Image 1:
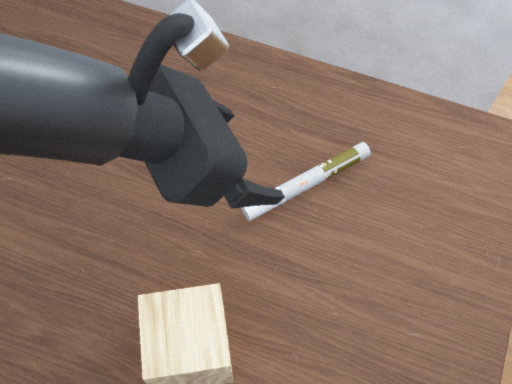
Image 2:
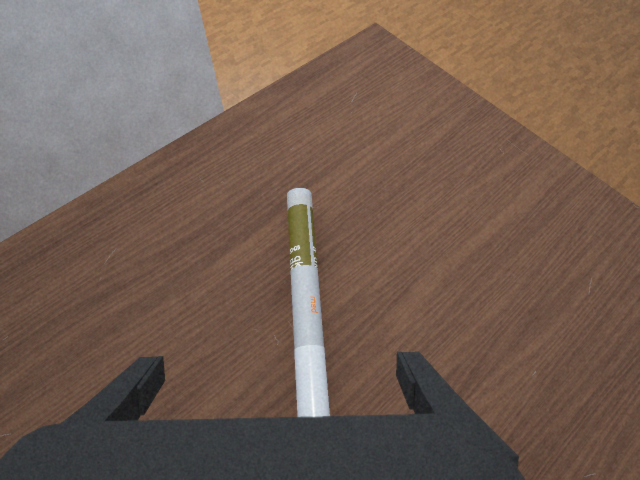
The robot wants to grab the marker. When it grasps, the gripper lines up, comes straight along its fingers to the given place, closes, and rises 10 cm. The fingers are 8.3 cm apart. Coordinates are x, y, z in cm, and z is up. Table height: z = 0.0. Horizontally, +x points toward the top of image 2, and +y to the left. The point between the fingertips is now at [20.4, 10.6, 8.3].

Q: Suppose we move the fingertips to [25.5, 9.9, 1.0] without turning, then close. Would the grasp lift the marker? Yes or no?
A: Yes

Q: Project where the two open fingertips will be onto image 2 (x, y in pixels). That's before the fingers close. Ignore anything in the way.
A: [229, 302] and [377, 300]

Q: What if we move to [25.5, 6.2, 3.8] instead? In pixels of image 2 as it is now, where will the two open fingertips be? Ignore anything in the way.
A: [294, 284] and [457, 281]

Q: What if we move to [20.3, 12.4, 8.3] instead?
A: [111, 369] and [345, 364]

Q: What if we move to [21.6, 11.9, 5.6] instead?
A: [155, 353] and [351, 349]

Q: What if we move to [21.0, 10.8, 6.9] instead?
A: [171, 359] and [382, 355]

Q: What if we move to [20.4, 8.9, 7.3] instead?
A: [217, 374] and [434, 369]

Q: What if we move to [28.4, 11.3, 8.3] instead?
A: [178, 184] and [365, 182]
